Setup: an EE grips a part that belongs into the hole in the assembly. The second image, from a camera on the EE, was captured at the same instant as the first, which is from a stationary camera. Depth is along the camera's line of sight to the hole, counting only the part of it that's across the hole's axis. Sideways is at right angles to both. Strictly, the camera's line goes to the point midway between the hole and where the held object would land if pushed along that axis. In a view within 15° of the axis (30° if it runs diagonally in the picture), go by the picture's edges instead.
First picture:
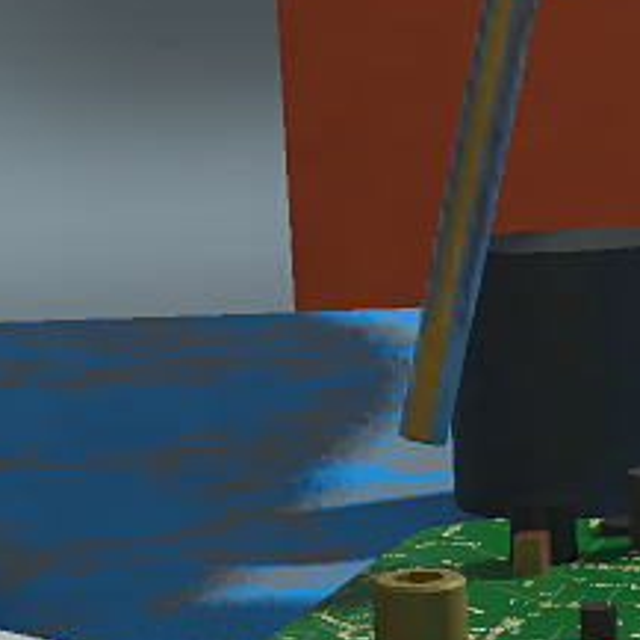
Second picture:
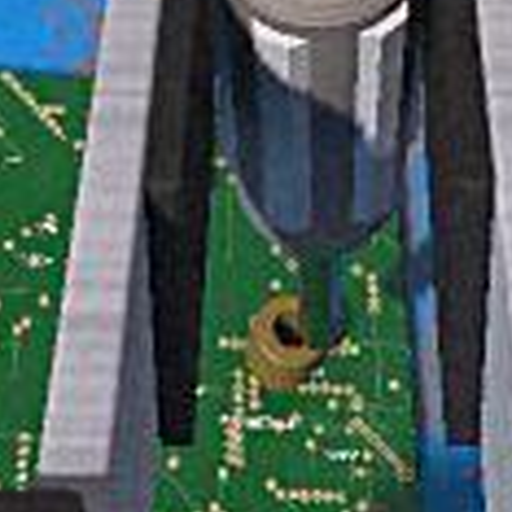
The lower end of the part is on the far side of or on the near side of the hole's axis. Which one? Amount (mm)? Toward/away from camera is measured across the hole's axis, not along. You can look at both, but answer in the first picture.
5.4 mm to the far side

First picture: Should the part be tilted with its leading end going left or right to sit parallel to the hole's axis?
right

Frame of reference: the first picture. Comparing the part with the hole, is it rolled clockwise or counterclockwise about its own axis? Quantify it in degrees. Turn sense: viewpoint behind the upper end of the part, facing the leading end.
1 deg clockwise

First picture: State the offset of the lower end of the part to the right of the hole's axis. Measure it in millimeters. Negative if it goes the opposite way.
0.8

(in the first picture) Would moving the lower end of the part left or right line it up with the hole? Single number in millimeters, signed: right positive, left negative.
-0.8

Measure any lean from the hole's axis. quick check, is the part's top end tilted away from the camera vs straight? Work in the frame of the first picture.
yes

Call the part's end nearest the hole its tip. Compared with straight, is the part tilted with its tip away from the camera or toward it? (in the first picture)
It's tilted with its tip toward the camera.

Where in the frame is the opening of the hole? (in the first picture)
(418, 577)

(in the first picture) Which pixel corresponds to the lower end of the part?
(421, 441)

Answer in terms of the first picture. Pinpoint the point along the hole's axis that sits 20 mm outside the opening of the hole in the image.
(407, 338)

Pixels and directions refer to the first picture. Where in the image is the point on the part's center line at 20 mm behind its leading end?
(469, 204)

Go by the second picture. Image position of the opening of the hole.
(291, 328)

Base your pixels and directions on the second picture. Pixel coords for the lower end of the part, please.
(319, 331)

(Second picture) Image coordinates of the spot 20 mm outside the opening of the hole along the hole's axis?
(328, 235)

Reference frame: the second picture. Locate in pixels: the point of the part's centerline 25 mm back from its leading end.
(319, 246)

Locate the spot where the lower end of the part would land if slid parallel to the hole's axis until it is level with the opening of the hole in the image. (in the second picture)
(300, 378)

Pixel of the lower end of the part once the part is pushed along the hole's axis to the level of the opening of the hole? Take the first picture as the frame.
(427, 563)
